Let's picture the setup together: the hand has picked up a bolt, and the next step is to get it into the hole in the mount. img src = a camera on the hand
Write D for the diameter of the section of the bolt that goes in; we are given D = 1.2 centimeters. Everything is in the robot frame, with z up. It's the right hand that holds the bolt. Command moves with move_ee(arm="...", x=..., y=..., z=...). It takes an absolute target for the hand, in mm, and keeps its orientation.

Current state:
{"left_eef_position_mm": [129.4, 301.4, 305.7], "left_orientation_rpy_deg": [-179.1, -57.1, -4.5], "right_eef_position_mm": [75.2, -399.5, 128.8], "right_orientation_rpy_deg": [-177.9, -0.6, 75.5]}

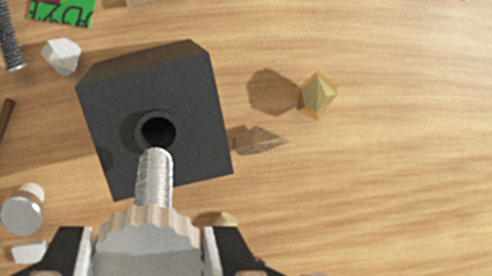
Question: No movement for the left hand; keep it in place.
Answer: move_ee(arm="left", x=129.4, y=301.4, z=305.7)

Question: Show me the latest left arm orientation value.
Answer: [-179.1, -57.1, -4.5]
